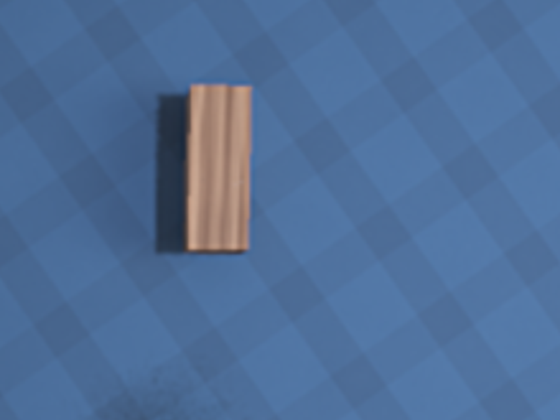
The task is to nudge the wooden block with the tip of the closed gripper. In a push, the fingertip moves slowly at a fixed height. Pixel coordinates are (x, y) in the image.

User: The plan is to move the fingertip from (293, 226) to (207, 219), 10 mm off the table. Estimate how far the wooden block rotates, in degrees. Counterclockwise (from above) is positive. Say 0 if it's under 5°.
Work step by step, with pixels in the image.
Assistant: In the image, it goes mostly left.
The center of mass is at (216, 171).
The push's line passes below the center of mass.
Pushing left, below the center of mass, turns it clockwise.
Answer: -36
